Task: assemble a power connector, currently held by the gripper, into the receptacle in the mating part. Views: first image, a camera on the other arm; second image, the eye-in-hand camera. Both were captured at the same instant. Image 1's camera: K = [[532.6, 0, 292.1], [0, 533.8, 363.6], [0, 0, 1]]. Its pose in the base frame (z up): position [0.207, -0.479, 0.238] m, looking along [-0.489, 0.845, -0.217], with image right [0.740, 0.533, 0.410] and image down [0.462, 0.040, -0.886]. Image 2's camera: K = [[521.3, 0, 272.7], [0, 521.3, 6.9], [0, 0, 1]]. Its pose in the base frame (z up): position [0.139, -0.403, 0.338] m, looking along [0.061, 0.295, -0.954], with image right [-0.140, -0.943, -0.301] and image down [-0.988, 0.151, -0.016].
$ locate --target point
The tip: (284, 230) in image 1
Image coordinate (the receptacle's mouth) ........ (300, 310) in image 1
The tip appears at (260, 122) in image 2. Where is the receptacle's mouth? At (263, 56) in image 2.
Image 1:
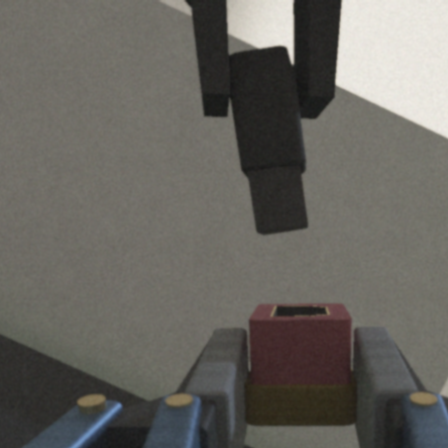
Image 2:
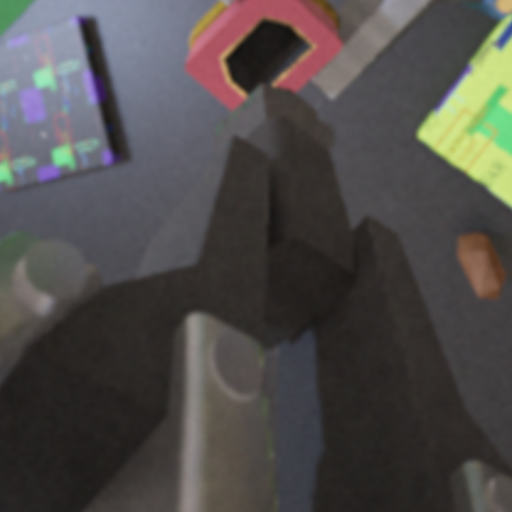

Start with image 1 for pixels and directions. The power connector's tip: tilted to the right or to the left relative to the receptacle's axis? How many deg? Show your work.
Tip at (284, 230)
30 mm back along its center line: (266, 105)
If it were straight, that would be at (282, 102)
The difference has a component of 16.4 px to the left
At about 4.11 px/mm, that's 16.4 / 4.11 = 4.0 mm
Its tail end leans asin(4.0 / 30) = 8° that way, so its tip points to the right
Answer: 8 deg right
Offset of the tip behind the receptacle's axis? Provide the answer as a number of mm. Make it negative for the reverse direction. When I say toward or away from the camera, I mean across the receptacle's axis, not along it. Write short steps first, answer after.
Image 1: tip at (284, 230), receptacle at (300, 310)
Image 2: tip at (260, 122), receptacle at (263, 56)
Let g be the gap along the axis, d the offset away from image 1's camera, and s the offset to the right in image 1
s ≈ -4.0 mm
In image 1 it looks 20.3 mm out along the axis: 0.99 g + 0.13 d = 20.3
In image 2 it looks 13.2 mm out along the axis: 0.38 g + 0.71 d - 0.6 s = 13.2
Solving: g = 19.9 mm, d = 4.6 mm
Answer: 4.6
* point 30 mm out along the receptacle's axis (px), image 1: (299, 187)
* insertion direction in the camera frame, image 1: [0.01, 0.97, 0.23]
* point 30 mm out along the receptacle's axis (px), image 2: (260, 120)
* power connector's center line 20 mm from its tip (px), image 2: (267, 193)
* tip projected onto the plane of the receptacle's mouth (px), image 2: (262, 80)
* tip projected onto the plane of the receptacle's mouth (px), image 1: (285, 308)
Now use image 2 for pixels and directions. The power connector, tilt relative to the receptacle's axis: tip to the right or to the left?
left
